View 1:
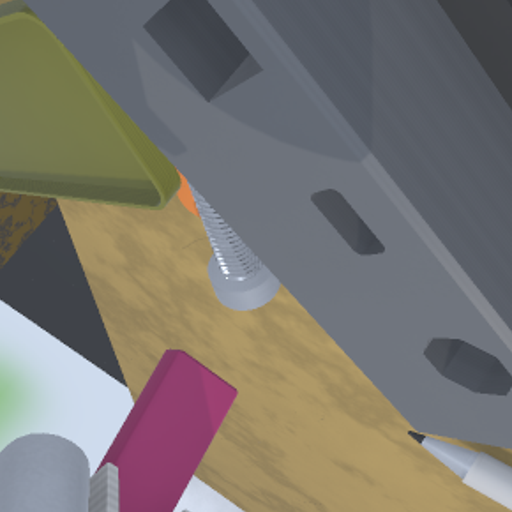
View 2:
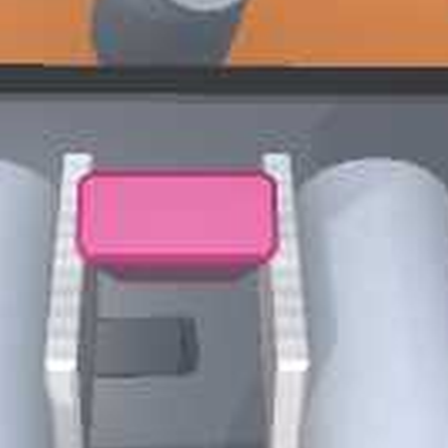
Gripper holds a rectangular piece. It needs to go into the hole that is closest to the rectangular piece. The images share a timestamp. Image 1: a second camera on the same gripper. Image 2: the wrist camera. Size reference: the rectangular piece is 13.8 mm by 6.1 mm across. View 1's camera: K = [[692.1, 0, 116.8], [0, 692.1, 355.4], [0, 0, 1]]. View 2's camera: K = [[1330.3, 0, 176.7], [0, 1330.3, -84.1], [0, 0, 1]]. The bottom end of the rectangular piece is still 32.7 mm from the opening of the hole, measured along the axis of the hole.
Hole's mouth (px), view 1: (347, 223)
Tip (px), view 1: (203, 369)
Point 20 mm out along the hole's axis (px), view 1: (280, 313)
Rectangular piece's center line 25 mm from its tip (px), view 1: (129, 499)
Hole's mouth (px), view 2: (139, 346)
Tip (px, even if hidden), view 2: (177, 252)
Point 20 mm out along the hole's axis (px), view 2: (160, 348)
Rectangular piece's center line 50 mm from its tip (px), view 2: (177, 217)
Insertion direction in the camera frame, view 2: [-0.14, 0.29, 0.94]
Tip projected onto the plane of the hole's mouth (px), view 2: (140, 266)
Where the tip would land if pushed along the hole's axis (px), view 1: (309, 229)
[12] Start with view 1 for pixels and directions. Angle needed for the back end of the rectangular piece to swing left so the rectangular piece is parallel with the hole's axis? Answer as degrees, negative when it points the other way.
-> 7
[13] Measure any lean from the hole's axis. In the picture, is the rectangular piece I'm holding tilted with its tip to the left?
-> Yes
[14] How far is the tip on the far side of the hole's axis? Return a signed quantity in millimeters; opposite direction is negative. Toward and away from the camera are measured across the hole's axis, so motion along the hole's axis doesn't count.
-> 9
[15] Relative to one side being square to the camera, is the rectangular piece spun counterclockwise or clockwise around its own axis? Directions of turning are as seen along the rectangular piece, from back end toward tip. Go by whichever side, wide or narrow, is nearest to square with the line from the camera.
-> Clockwise
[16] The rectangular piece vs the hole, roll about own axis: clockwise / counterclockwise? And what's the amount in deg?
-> Clockwise, 1°
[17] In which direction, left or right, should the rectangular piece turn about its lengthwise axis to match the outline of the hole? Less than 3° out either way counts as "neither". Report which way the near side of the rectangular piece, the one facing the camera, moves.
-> neither
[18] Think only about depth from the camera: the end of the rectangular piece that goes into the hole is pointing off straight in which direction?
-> Toward the camera
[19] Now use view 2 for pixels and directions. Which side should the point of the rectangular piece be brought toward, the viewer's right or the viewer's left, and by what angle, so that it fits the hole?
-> The viewer's left, 8°
